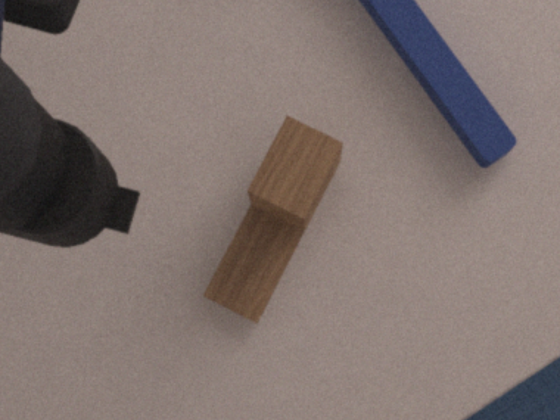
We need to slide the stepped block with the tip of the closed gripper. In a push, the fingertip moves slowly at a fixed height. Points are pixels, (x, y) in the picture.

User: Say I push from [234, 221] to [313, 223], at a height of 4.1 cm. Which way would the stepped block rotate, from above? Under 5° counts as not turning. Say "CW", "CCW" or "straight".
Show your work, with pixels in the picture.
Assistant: In the picture, it goes mostly right.
The center of mass is at [287, 193]. Projected to the push's height, it's at [287, 188].
The push's line passes below the center of mass.
Pushing right, below the center of mass, turns it counterclockwise.
Answer: CCW
